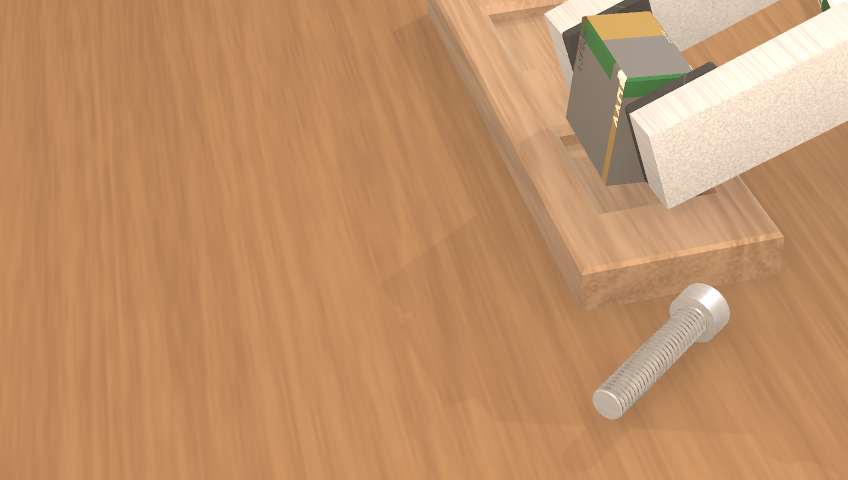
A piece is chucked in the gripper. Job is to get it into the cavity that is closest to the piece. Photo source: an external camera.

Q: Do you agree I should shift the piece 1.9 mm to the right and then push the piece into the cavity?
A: No. Swing the piece's back end 8° to the left, pivoting on its lower end. Then make that move, and slide it straight in.
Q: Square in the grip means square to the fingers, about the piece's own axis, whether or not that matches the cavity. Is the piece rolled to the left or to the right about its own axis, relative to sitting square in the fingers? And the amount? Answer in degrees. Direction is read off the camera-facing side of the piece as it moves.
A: Left, 7°
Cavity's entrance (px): (629, 158)
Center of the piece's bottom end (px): (618, 149)
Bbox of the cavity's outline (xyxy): [559, 113, 705, 207]
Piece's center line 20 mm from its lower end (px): (638, 43)
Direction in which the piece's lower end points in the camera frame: [-0.08, 0.78, 0.63]
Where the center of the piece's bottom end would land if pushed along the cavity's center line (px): (618, 160)
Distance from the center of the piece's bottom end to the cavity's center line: 2.0 mm
